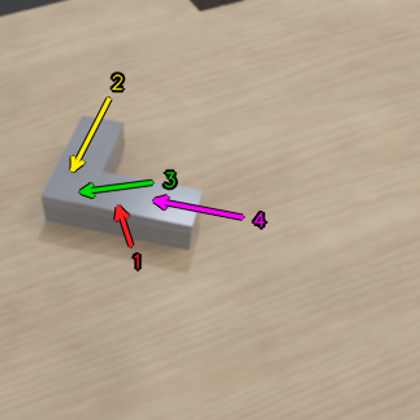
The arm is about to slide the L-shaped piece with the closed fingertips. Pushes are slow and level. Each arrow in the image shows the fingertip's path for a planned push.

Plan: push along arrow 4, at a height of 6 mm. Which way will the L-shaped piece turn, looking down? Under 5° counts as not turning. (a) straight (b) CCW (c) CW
a
